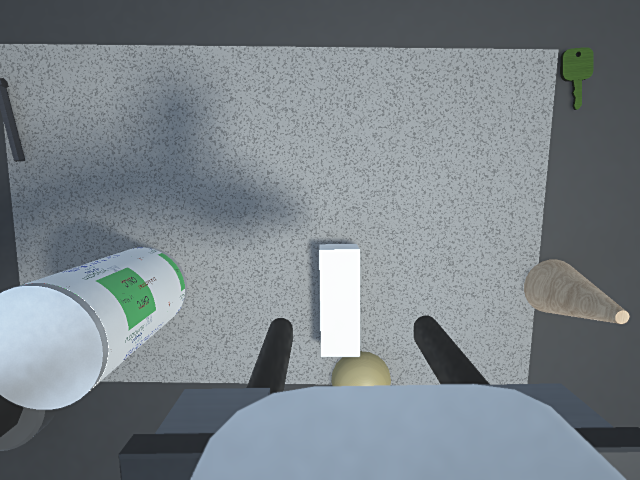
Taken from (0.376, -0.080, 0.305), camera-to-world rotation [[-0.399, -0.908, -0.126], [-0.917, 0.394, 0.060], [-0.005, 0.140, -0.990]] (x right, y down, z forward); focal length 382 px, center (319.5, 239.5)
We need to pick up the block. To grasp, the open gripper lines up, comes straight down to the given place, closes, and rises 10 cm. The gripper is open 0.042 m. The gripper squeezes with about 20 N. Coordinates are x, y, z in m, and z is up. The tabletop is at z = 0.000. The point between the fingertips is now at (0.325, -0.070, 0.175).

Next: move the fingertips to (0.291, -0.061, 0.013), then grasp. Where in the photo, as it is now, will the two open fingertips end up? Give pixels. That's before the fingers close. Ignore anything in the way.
(315, 296) and (368, 295)

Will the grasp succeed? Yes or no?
Yes

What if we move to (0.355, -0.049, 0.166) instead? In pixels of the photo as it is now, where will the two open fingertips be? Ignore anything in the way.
(208, 273) and (321, 271)

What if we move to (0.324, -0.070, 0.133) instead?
(300, 298) and (391, 297)
